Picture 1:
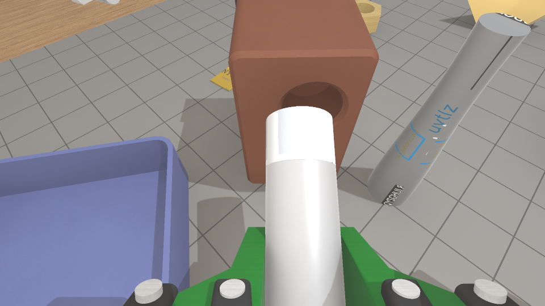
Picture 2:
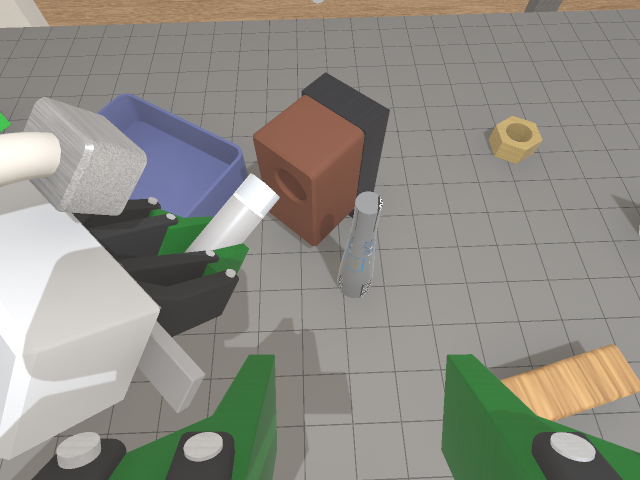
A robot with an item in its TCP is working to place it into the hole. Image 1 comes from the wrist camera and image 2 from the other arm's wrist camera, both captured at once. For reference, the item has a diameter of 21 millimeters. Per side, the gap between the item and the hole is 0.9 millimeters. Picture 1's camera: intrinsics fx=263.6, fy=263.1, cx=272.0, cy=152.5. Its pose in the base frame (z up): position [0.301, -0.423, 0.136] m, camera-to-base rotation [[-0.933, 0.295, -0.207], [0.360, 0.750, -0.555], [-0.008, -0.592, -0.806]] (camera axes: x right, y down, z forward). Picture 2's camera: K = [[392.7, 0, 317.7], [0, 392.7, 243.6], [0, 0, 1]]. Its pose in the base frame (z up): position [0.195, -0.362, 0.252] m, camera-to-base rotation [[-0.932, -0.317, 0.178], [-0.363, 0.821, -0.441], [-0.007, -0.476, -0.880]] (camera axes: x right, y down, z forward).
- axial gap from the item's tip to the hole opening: 12.3 mm
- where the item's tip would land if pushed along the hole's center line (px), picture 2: (281, 172)
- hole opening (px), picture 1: (312, 110)
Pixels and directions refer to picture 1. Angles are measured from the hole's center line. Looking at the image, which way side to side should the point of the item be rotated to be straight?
Left
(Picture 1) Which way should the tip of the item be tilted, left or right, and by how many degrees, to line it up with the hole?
Left, 4.3 degrees
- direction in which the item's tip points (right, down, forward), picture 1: [0.00, -0.96, 0.29]
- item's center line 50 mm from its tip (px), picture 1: (304, 293)
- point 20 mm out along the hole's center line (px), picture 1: (318, 153)
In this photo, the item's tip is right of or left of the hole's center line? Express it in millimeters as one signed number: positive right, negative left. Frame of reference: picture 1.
-5.0
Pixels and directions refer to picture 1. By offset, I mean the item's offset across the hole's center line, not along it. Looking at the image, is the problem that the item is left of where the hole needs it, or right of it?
It's left of it.
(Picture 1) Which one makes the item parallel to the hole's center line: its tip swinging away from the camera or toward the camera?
away
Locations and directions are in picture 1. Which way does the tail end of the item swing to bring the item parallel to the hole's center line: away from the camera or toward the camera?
toward
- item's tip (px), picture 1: (298, 120)
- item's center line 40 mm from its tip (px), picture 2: (219, 240)
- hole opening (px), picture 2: (290, 186)
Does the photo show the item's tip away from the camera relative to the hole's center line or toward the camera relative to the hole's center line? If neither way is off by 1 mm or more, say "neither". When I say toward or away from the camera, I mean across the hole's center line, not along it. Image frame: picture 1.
toward
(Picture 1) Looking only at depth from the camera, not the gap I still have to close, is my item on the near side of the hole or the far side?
It's on the near side.
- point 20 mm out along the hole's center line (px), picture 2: (265, 208)
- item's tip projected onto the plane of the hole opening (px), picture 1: (296, 94)
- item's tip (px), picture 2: (265, 185)
